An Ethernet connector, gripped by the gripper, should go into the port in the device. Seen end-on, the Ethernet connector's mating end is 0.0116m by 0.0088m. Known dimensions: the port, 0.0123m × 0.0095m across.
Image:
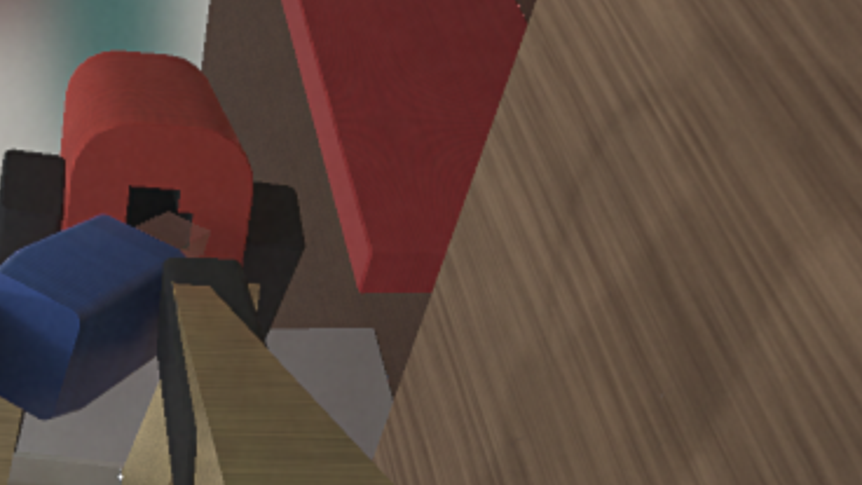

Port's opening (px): [150, 228]
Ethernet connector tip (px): [177, 258]
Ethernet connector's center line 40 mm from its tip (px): [22, 345]
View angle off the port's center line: 21 degrees
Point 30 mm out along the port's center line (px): [169, 317]
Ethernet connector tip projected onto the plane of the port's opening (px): [172, 239]
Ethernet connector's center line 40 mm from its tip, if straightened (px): [214, 401]
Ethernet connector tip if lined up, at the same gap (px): [154, 246]
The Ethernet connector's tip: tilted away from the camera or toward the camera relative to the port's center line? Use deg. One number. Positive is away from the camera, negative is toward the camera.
14
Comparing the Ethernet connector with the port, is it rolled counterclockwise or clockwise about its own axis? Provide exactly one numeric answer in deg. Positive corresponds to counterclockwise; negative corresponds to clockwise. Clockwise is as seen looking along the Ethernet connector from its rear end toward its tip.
-11
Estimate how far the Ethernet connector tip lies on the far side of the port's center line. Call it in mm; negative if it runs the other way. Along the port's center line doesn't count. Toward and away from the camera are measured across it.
2
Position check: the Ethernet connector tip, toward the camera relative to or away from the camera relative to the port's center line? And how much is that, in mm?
Away, 2 mm
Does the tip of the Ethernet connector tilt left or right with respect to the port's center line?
Right
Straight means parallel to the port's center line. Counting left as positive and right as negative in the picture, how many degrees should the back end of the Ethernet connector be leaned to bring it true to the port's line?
-28°
